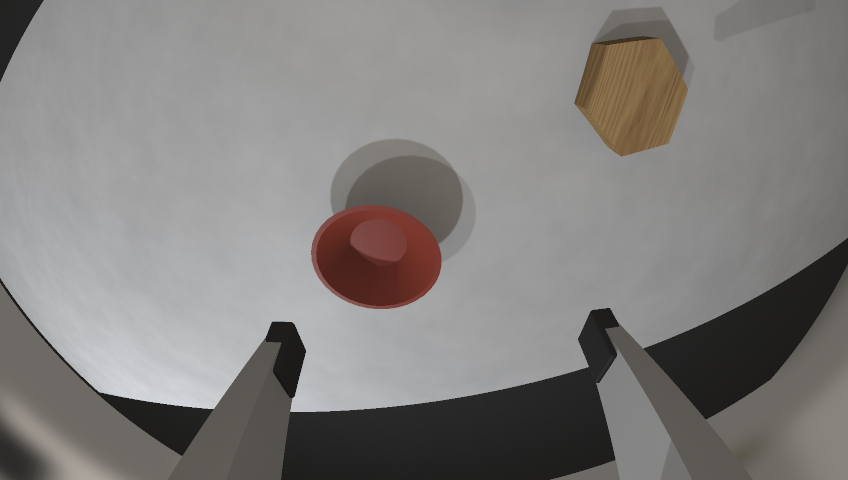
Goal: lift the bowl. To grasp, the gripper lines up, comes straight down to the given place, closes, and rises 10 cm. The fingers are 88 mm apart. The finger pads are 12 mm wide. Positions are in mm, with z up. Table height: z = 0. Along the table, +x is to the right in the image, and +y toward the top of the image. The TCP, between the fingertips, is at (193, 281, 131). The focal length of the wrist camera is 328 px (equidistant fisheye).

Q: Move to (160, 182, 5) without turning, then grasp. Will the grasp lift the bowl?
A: No

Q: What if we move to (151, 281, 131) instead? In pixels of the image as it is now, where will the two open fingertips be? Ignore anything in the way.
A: (194, 326) and (451, 334)

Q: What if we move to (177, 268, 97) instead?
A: (293, 290) and (507, 285)

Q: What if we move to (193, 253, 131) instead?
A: (321, 383) and (558, 373)

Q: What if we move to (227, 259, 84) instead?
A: (414, 288) and (595, 278)
